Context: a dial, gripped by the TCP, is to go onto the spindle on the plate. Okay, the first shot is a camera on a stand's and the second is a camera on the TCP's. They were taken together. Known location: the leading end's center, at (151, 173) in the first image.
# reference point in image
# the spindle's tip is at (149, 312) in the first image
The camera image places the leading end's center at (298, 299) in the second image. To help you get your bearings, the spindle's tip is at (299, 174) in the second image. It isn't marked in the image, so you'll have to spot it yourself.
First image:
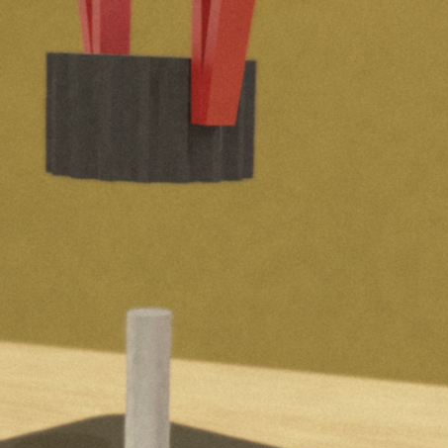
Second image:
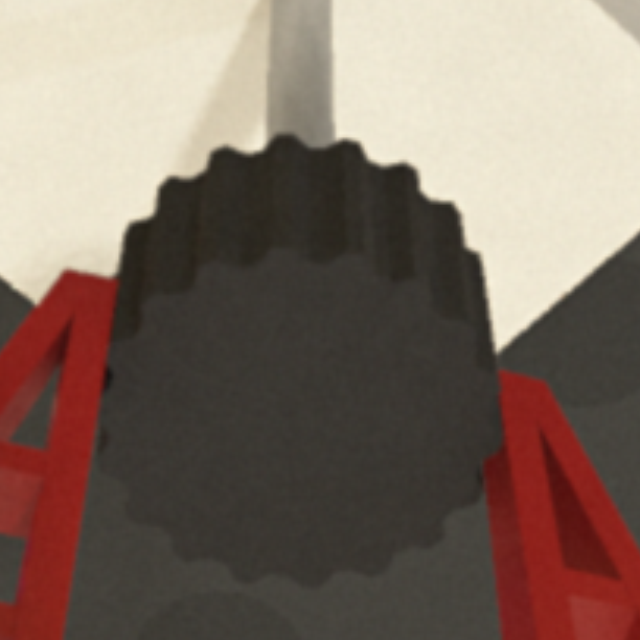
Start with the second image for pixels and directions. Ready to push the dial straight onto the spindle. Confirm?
Yes. It's lined up and straight, so guide it straight on.
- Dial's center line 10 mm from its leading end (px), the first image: (152, 112)
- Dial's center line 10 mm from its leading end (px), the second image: (297, 362)
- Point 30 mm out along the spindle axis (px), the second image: (297, 342)
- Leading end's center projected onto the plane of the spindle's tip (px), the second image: (299, 174)
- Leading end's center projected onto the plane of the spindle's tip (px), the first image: (149, 312)
